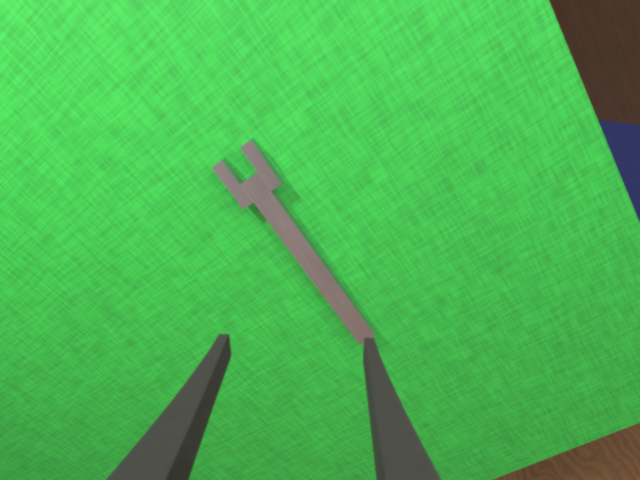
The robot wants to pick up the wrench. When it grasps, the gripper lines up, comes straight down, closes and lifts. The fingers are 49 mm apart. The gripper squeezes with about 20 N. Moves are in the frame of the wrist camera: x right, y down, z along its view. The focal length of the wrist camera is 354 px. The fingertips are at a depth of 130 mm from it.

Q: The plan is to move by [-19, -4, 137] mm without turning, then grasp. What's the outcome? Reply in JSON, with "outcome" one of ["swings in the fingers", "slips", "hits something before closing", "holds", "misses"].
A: {"outcome": "hits something before closing"}
